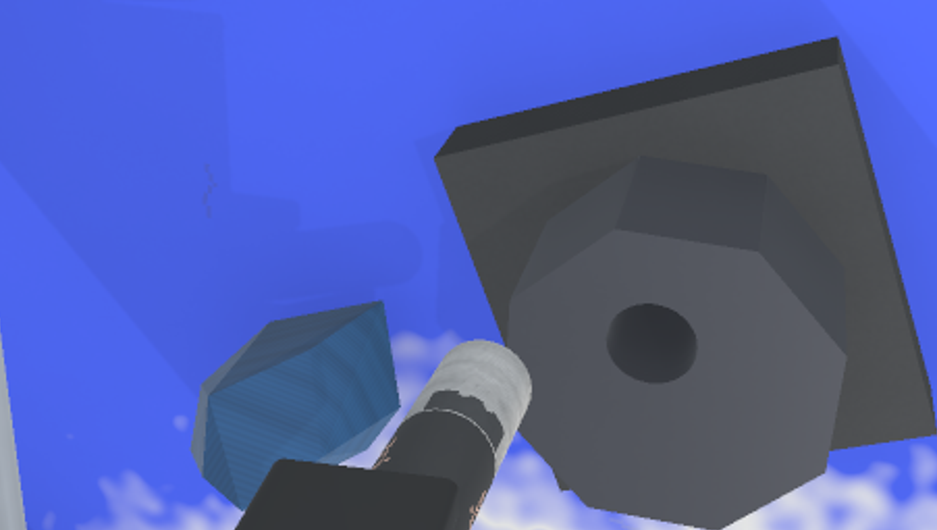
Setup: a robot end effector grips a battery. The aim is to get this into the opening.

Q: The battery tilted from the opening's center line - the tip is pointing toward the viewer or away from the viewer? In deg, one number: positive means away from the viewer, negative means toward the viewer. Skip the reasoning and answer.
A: 7
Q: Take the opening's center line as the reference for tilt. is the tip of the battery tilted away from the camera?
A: yes
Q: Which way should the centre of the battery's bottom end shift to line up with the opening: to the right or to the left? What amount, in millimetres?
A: right, 16 mm
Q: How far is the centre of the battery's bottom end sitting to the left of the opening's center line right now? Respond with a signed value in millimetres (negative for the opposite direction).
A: 16
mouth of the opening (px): [651, 344]
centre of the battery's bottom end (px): [485, 383]
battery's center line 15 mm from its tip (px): [443, 458]
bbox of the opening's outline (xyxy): [606, 303, 697, 383]
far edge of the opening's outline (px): [637, 380]
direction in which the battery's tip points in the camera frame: [0.16, -0.22, 0.96]
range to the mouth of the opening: 14.4 cm
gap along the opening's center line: 14 mm
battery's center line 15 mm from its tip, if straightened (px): [443, 474]
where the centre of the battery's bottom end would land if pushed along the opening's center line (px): [517, 312]
